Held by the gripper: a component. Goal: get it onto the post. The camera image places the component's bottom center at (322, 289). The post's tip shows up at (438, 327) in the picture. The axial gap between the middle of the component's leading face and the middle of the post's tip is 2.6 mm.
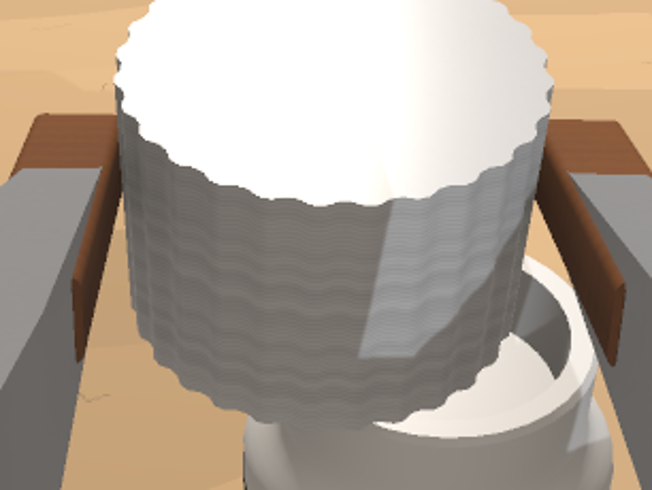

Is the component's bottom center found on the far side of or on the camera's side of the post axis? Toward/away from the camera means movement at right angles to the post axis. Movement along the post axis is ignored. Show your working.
Bottom at (322, 289), post at (438, 327)
Gap along the axis ≈ 2.6 mm
Pushed straight on, it lands at (321, 308)
Its miss has a component of 12.0 px away from the camera
Scale that way ≈ 6.3 px/mm
Offset = 12.0 / 6.3 = 1.9 mm
Answer: far side
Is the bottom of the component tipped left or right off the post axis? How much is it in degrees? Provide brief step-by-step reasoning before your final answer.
Bottom at (322, 289)
20 mm back along its center line: (330, 131)
If it were straight, that would be at (327, 125)
The difference has a component of 4.2 px right
At about 10.65 px/mm, that's 4.2 / 10.65 = 0.4 mm
Its upper end leans asin(0.4 / 20) = 1° that way, so its bottom points left
Answer: 1 degree left
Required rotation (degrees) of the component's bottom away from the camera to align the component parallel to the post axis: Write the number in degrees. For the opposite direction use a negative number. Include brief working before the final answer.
If it were straight, the component would be seen about 50° from end-on
It's seen about 47° from end-on
Its upper end leans 50 - 47 = 3° towards the camera, so its bottom points away from the camera
Answer: -3
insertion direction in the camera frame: [-0.01, 0.73, 0.68]
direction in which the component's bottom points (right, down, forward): [-0.02, 0.70, 0.71]
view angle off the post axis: 49 degrees
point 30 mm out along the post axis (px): (464, 74)
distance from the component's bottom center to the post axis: 12.4 mm
